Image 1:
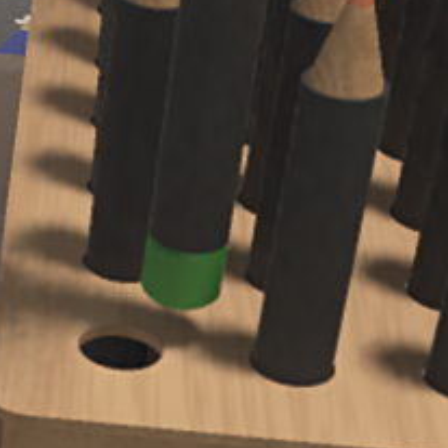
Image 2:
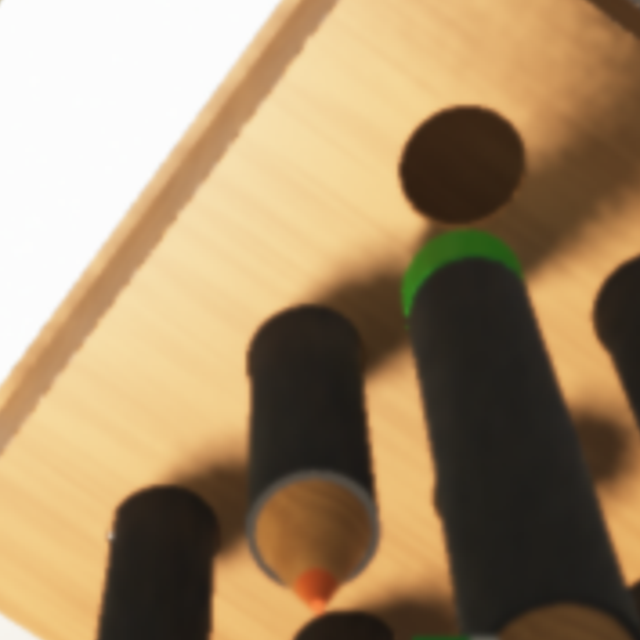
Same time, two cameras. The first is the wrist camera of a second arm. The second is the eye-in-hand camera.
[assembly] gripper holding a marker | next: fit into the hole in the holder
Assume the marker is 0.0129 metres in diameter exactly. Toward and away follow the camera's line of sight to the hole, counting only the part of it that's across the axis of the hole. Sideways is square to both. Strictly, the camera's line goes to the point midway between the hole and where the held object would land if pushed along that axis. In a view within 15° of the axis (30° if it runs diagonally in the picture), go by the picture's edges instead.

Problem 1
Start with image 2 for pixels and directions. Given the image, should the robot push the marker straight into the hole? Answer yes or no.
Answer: No. Move the marker 3.3 mm to the right and 10.4 mm nearer to the camera. Then guide it straight in.
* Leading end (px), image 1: [180, 292]
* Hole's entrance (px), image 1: [120, 347]
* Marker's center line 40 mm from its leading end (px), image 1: [214, 63]
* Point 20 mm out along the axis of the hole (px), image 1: [134, 238]
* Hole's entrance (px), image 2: [462, 167]
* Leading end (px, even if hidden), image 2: [461, 284]
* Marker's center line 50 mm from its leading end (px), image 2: [505, 456]
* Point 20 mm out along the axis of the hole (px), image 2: [477, 218]
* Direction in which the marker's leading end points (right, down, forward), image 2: [0.13, -0.48, 0.87]
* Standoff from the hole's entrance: 7.4 mm
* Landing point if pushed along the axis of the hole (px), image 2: [456, 264]
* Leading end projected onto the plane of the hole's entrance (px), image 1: [174, 331]
